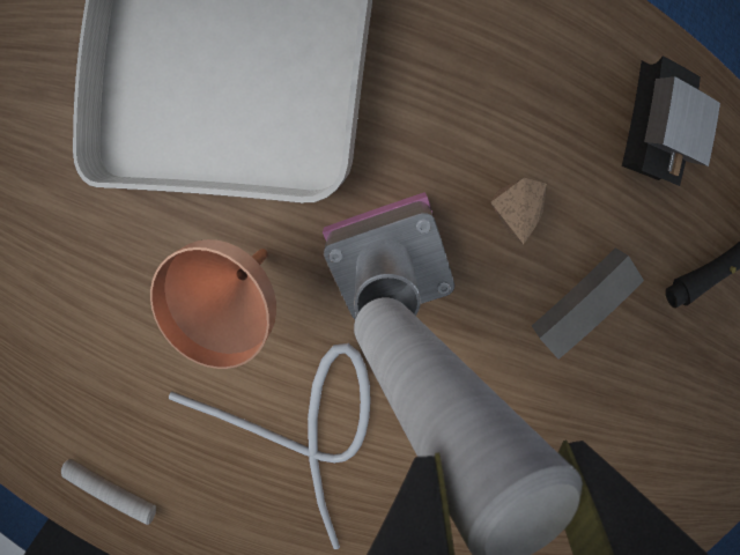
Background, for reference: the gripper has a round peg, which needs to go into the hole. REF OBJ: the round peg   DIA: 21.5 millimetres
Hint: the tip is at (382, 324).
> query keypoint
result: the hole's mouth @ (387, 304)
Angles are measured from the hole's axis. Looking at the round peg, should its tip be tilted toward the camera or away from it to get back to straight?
toward
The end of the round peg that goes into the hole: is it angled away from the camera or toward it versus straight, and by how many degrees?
Away from the camera, 14°
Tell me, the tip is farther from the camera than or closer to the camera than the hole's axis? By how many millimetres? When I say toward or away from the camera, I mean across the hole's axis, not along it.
Farther, 5 mm
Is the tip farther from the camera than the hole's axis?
Yes
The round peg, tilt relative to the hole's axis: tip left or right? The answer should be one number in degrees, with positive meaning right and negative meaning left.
-13
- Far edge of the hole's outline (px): (388, 328)
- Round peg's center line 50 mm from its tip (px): (430, 388)
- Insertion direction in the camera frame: [0.00, -0.47, 0.88]
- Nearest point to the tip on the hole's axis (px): (388, 313)
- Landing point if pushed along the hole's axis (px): (381, 315)
